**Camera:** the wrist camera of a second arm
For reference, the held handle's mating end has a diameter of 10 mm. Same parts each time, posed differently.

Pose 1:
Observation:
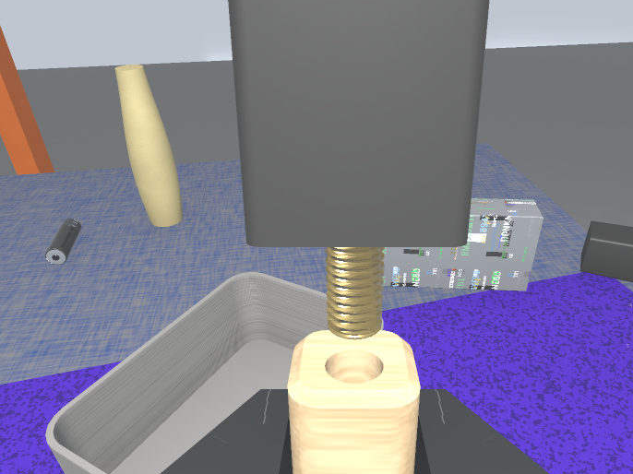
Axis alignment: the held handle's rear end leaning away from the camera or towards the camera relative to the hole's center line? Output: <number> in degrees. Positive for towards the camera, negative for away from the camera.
0

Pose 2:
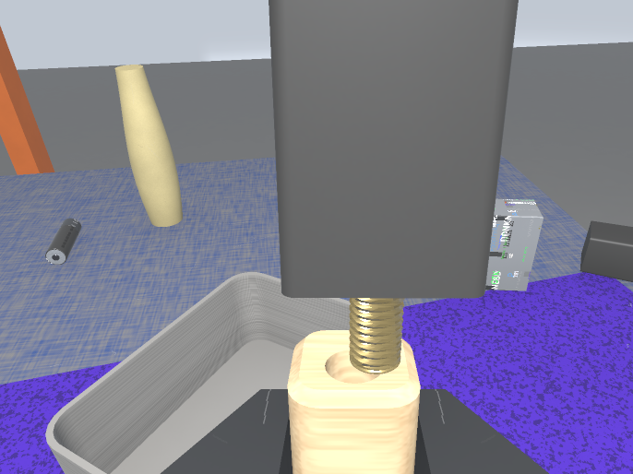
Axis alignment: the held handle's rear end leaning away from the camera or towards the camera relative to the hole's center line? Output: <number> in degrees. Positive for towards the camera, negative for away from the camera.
0

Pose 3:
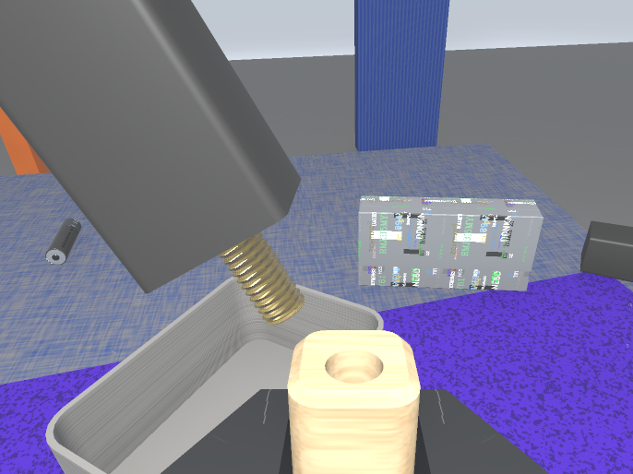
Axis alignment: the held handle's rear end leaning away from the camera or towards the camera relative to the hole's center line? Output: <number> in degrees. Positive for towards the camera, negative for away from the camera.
-3

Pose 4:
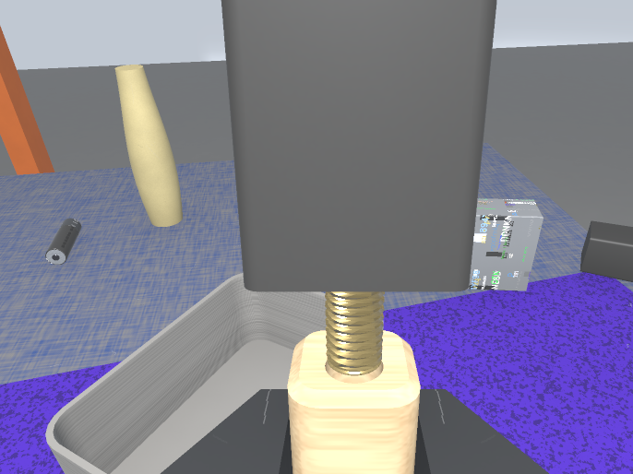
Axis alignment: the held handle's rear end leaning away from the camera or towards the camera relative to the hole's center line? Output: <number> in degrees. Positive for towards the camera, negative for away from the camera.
0

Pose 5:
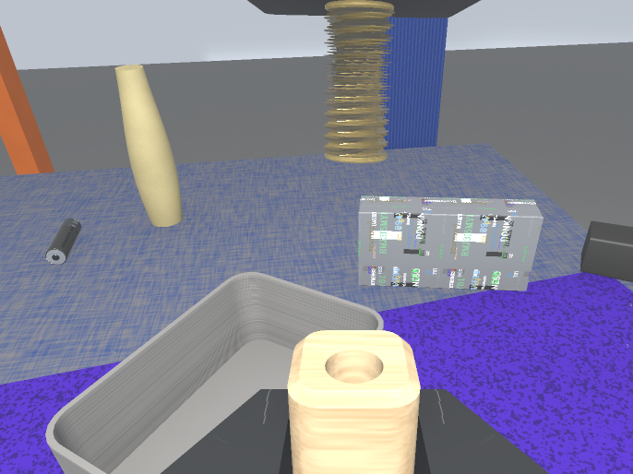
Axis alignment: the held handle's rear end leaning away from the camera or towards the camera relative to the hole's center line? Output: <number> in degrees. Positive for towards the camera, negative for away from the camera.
-2

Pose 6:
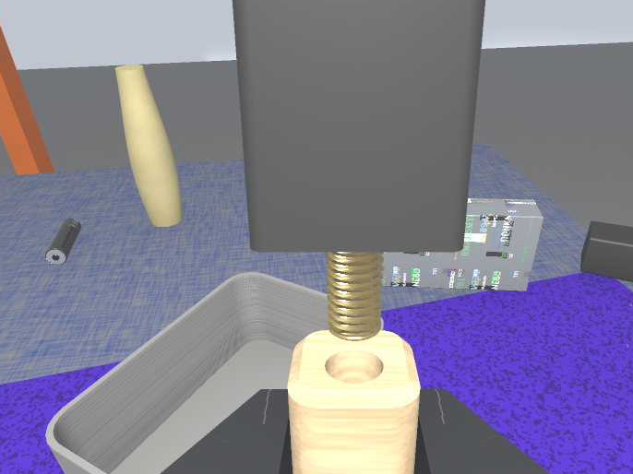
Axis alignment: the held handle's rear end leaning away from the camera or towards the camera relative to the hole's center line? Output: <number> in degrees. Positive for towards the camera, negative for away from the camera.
0

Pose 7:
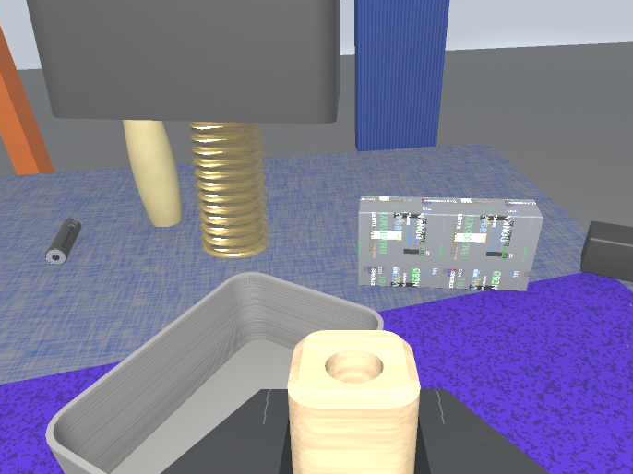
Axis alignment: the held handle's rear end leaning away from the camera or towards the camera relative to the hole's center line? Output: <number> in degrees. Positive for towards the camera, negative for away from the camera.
3
